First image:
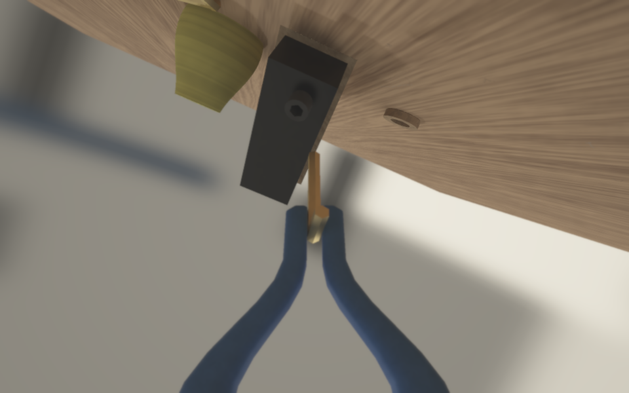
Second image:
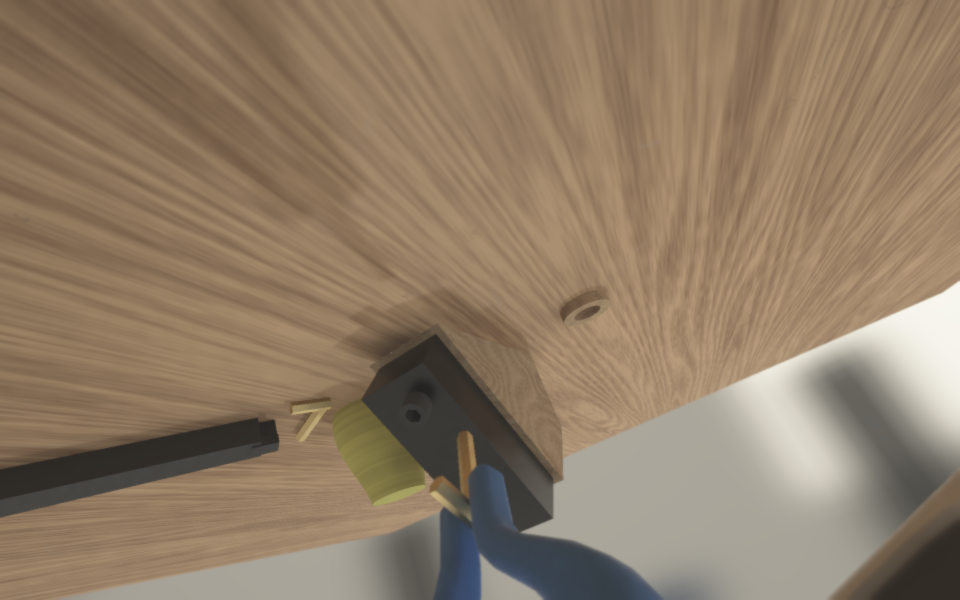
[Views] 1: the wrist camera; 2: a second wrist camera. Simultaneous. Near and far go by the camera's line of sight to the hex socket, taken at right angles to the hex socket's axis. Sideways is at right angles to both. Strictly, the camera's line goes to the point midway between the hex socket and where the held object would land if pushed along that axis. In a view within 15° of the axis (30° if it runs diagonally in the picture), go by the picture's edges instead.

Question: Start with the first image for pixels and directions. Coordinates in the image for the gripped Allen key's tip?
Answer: (314,154)

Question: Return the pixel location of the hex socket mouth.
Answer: (296,110)

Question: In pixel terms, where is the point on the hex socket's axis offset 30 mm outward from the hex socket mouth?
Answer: (265,169)

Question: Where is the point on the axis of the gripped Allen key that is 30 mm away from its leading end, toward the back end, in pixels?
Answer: (314,226)

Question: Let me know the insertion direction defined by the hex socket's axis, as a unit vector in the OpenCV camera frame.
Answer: [0.25, -0.72, 0.65]

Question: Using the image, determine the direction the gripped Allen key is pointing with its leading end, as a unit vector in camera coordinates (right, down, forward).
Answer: [0.00, -0.79, 0.61]

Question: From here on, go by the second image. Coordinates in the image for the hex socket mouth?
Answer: (413,416)

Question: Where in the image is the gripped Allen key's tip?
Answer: (464,436)

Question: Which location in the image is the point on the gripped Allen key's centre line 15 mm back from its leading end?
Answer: (467,468)

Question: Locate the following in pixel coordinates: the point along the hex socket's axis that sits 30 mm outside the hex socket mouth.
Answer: (380,494)

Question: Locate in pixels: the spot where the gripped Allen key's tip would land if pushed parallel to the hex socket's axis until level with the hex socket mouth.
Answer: (467,426)

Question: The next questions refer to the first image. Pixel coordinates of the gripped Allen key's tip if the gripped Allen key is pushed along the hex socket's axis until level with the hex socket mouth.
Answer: (317,147)

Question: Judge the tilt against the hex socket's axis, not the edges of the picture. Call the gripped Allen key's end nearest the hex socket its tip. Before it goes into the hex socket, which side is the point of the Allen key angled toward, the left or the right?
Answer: It's angled toward the left.

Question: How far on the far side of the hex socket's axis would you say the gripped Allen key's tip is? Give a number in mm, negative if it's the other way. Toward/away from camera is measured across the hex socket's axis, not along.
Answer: 11

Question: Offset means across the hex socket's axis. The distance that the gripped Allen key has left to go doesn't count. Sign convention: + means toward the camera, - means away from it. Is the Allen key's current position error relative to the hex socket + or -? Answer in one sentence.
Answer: The error is -.

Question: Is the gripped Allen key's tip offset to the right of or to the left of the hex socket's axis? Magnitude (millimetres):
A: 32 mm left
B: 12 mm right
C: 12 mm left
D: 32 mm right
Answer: B

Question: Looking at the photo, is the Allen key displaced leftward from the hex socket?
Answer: No

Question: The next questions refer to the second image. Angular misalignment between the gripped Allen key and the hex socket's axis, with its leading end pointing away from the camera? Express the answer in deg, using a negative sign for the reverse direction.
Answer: 12

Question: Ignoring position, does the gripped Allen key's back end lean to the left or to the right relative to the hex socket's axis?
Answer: Right
